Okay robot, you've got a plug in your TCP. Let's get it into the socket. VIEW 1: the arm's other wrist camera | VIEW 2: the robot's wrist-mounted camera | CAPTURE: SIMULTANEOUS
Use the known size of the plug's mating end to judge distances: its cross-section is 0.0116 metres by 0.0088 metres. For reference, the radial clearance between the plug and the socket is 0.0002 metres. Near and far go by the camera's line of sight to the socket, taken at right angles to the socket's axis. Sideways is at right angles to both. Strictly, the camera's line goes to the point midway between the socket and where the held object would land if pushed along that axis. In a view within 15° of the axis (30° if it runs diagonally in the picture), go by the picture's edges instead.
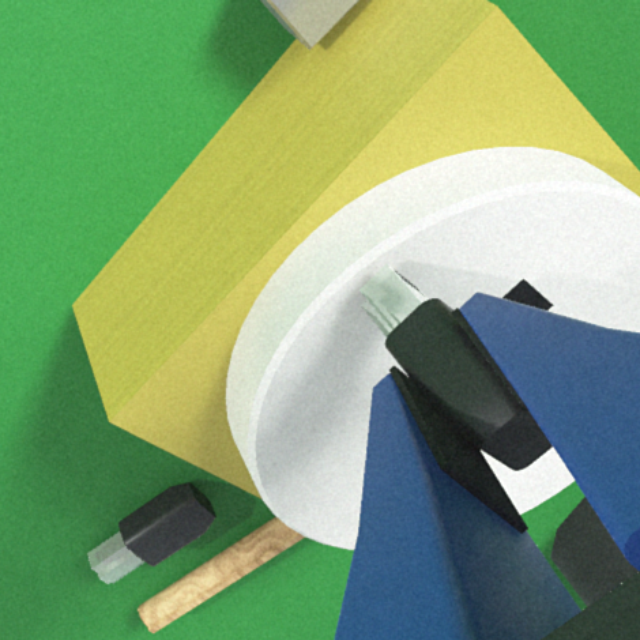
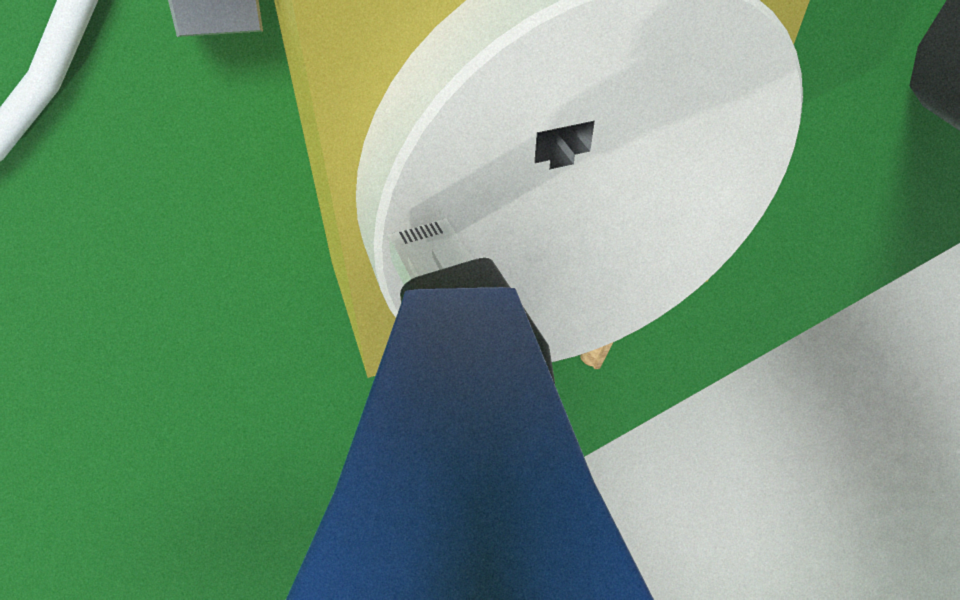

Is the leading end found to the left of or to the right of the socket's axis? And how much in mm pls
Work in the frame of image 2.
33 mm left

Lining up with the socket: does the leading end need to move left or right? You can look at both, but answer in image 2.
right

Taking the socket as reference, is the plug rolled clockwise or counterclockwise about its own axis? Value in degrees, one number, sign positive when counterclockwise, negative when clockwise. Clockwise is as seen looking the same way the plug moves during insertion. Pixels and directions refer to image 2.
0
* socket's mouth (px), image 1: [524, 304]
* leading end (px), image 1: [389, 289]
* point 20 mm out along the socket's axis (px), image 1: [585, 363]
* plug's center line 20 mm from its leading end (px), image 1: [446, 354]
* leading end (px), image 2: [418, 238]
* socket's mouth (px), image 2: [564, 142]
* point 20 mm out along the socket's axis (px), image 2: [614, 205]
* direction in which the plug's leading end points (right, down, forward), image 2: [-0.41, -0.67, 0.63]
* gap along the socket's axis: 2 mm
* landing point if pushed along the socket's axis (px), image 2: [414, 231]
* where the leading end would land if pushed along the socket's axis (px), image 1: [384, 283]
